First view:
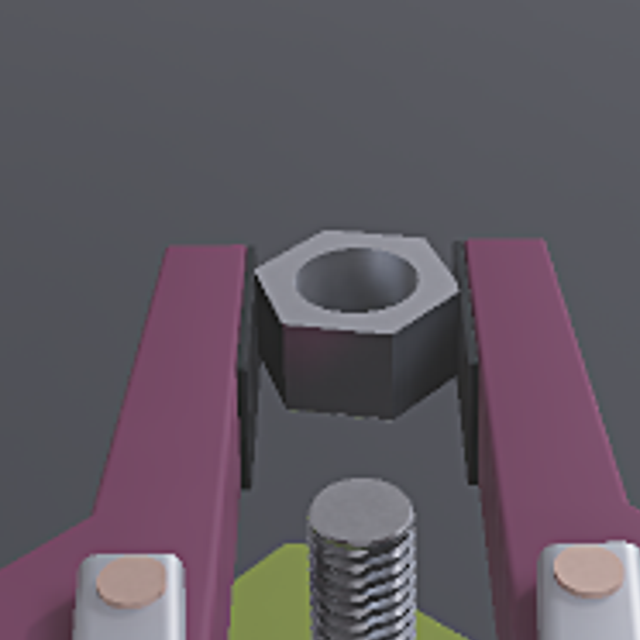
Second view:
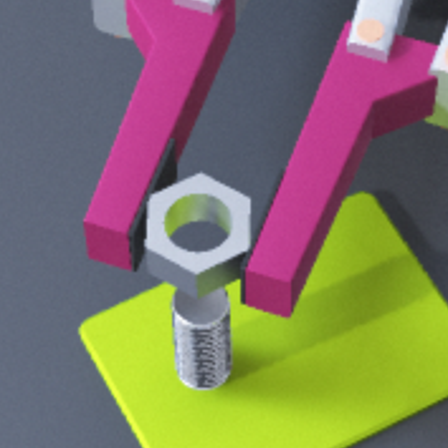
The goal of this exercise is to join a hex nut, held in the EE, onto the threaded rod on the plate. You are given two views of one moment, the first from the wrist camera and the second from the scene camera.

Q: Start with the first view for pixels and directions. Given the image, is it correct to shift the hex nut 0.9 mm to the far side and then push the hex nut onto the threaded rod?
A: Yes. It's already straight, so go ahead.
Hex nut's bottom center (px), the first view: [358, 364]
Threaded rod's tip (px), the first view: [360, 509]
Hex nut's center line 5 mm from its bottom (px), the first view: [357, 314]
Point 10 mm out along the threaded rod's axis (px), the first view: [358, 414]
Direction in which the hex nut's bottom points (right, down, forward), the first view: [0.02, 0.96, 0.29]
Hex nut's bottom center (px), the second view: [199, 249]
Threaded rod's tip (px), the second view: [200, 301]
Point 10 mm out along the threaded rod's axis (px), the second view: [199, 271]
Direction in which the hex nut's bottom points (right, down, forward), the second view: [0.03, 0.51, 0.86]
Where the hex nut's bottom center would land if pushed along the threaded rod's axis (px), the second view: [201, 296]
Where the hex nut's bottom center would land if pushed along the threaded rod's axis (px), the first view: [361, 515]

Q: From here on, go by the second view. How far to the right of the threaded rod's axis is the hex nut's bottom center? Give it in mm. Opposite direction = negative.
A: 0.3

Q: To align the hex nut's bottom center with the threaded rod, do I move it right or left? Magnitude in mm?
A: 0.3 mm left
